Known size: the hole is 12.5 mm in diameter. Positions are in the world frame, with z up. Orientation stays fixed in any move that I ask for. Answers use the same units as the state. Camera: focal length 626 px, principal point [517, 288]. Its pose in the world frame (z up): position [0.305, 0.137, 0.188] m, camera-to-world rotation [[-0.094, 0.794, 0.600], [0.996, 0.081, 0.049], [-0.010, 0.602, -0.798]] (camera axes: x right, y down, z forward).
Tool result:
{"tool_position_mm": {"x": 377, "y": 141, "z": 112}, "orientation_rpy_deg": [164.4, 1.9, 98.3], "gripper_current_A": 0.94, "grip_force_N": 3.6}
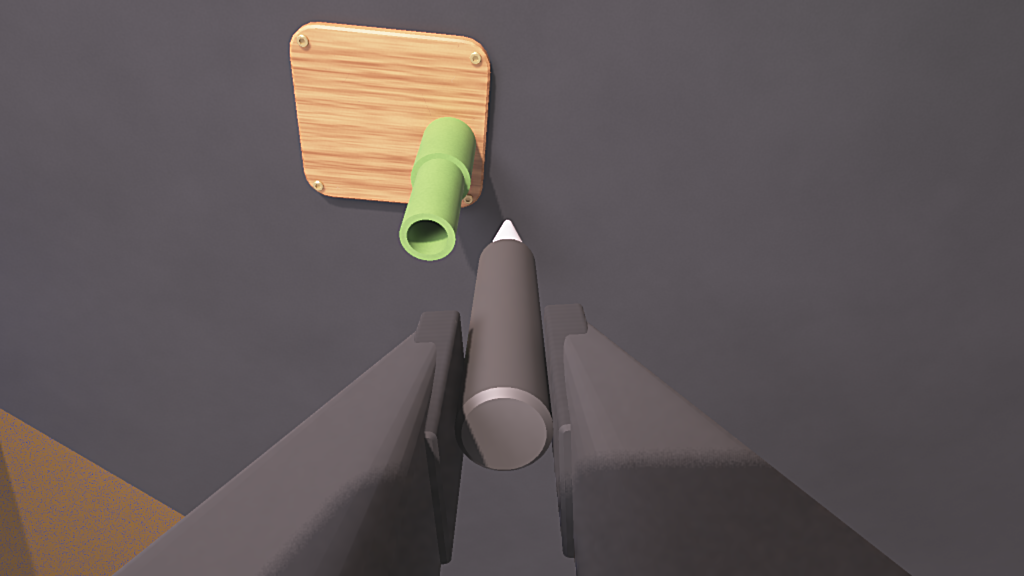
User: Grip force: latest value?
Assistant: 3.6 N
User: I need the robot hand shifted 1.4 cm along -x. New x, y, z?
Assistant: {"x": 363, "y": 141, "z": 112}
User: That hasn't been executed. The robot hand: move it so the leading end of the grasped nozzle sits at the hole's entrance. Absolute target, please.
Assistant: {"x": 385, "y": 117, "z": 110}
